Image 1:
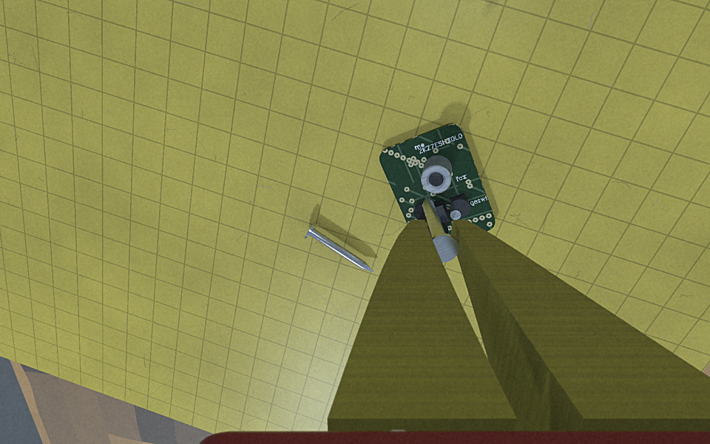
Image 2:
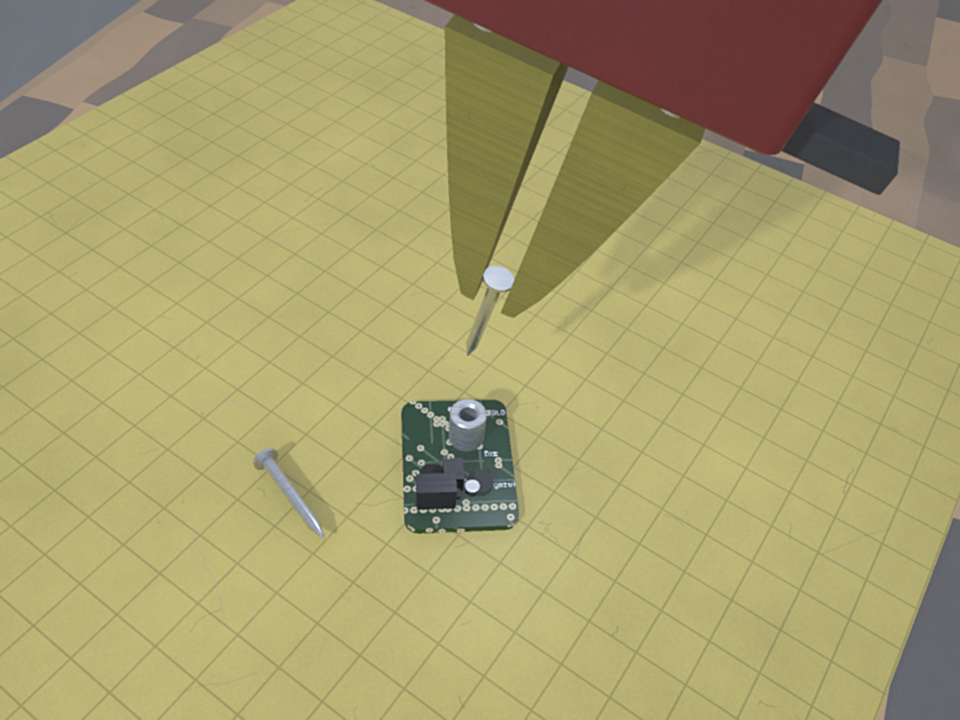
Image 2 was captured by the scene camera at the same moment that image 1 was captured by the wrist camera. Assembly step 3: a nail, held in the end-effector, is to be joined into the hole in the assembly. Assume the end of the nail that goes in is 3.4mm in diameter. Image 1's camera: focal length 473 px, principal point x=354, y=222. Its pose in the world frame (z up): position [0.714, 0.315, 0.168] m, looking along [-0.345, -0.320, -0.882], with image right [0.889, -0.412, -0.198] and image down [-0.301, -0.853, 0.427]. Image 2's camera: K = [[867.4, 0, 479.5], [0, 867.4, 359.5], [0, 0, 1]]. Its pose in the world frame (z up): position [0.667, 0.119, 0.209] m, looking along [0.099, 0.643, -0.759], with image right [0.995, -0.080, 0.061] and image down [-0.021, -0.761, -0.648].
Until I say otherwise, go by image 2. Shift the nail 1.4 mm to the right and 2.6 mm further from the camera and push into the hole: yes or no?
No. That move goes the wrong way. Tilt the nail's rear end 10.9° to the left and 3.2° further from the camera, pivoting on its tip. Move the nail 1.4 mm to the right and 2.6 mm nearer to the camera. Then push it straight in.

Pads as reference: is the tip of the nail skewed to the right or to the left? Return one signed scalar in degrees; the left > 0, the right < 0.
0.0

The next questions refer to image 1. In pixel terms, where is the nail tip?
x=425, y=198

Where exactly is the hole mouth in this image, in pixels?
x=435, y=180

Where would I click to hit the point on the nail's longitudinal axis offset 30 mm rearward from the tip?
x=442, y=246

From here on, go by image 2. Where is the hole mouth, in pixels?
x=468, y=412

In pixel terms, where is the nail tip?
x=467, y=355

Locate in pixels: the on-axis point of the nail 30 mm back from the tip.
x=497, y=281

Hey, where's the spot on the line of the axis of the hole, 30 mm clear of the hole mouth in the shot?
x=474, y=341

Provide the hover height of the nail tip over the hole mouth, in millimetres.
21.6 mm

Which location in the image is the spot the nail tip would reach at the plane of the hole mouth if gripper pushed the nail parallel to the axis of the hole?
x=463, y=405

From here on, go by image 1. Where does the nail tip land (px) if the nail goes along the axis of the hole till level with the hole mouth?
x=430, y=173
